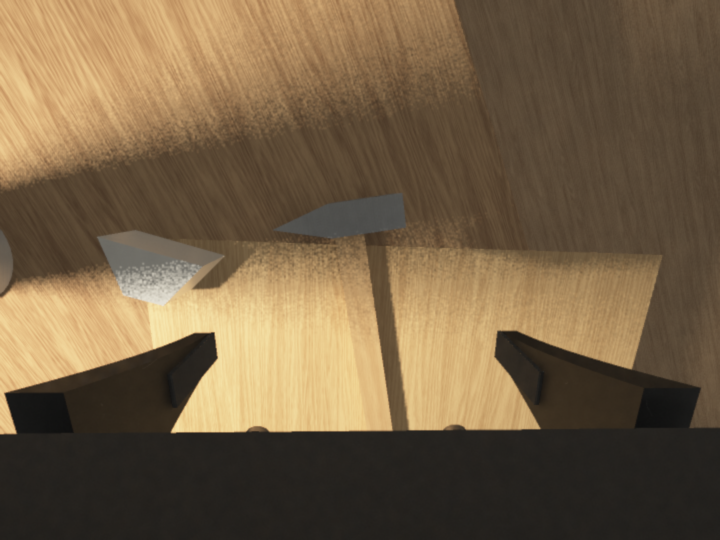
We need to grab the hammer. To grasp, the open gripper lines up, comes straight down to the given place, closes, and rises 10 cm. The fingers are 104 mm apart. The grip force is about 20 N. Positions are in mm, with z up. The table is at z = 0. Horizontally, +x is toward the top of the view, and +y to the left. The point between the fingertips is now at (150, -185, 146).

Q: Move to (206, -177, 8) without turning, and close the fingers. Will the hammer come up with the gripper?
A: No

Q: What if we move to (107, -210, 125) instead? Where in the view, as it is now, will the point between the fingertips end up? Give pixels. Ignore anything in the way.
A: (409, 407)

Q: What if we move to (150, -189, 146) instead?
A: (367, 344)

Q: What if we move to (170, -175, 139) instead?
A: (331, 289)

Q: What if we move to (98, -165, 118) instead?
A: (317, 414)
